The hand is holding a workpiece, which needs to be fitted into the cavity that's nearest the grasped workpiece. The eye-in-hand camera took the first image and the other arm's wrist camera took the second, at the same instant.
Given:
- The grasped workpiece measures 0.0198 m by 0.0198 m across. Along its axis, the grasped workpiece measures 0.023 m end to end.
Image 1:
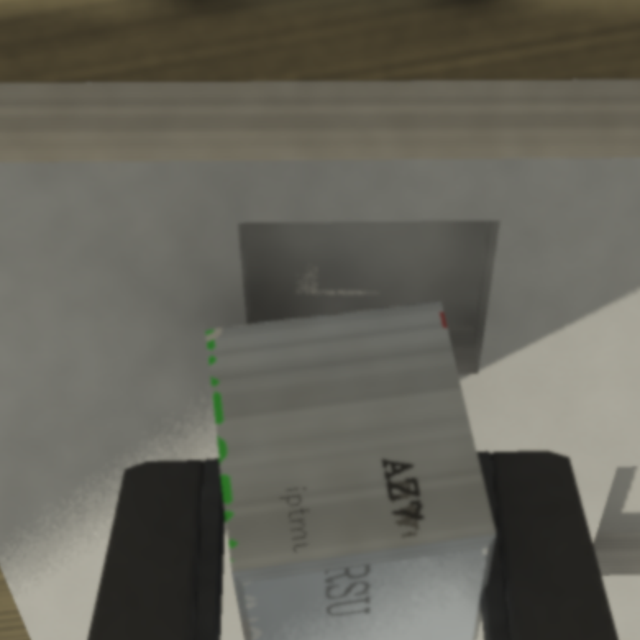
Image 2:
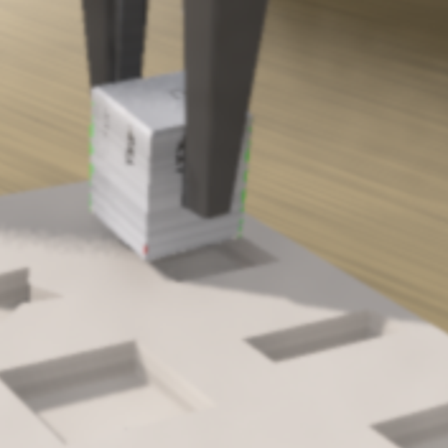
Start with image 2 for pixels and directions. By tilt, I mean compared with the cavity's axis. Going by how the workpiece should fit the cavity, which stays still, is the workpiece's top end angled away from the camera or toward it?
The top end is angled 7.3 degrees toward the camera.

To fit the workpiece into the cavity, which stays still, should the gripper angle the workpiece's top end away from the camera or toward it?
Angle the top end 7.3 degrees away from the camera.

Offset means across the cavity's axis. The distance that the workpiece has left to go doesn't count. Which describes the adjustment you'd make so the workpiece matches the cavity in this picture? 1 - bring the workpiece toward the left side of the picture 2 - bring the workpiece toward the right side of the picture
2

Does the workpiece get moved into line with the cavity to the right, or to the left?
right

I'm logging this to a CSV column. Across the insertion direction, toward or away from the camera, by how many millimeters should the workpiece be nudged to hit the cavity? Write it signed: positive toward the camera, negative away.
0.6

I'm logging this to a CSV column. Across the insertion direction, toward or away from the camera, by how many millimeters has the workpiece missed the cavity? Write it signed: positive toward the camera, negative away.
-0.6

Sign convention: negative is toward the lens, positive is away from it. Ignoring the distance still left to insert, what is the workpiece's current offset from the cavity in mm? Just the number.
0.6

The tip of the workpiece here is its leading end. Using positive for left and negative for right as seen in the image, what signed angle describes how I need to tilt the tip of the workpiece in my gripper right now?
-2.0°

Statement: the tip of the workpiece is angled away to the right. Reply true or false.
false

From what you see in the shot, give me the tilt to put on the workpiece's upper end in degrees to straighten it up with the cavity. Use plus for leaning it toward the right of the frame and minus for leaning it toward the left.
-2.0°
